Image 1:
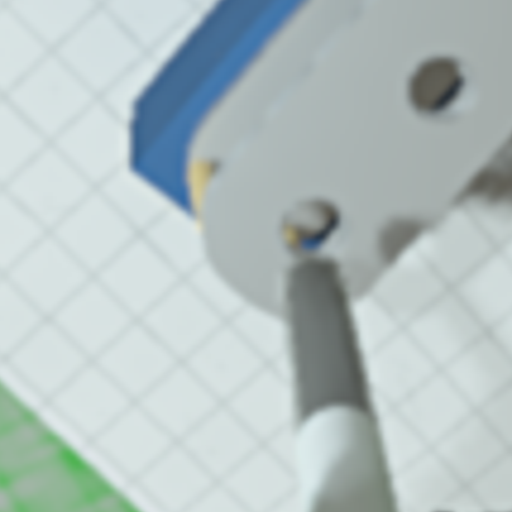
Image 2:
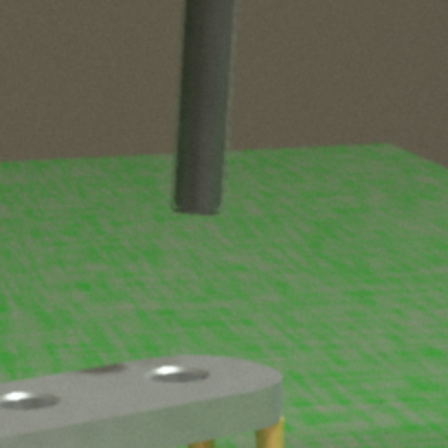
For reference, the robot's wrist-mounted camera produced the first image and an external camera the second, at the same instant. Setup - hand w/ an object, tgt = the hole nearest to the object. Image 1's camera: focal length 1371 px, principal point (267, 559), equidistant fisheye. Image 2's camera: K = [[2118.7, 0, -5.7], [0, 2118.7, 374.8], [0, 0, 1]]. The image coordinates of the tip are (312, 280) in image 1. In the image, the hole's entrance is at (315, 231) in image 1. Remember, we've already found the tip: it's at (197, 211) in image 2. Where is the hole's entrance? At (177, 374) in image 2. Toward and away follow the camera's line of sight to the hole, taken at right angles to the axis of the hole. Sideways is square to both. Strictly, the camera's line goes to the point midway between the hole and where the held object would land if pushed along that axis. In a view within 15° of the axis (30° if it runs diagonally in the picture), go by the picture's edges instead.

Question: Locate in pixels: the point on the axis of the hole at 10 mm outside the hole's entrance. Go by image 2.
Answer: (176, 320)
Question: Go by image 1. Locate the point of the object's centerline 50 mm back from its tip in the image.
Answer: (339, 443)
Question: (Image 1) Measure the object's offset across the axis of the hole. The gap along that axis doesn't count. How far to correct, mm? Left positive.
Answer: -3 mm
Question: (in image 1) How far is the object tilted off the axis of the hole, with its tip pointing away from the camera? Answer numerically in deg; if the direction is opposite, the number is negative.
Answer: -1
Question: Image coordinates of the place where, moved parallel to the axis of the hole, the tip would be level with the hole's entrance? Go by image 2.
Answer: (199, 377)
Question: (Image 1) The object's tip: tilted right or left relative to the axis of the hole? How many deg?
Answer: right, 4°
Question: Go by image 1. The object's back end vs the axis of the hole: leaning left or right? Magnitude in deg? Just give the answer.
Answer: left, 4°
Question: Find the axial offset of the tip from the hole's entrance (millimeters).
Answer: 30 mm
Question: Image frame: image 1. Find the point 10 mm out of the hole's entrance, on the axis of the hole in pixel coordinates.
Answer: (323, 249)
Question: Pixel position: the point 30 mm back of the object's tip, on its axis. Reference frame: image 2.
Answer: (207, 37)
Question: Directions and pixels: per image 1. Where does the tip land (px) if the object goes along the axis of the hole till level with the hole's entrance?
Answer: (289, 224)
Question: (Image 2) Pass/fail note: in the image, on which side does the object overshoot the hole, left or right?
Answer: Right
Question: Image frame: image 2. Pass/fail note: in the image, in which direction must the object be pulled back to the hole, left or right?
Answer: Left
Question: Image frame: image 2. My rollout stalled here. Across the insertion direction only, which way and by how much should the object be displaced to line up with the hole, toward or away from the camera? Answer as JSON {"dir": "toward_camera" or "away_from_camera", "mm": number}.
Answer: {"dir": "away_from_camera", "mm": 2}
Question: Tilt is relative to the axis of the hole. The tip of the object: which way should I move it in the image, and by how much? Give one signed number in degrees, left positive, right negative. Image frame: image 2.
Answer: -4°
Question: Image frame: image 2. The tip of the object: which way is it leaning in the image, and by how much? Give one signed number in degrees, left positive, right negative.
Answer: 4°
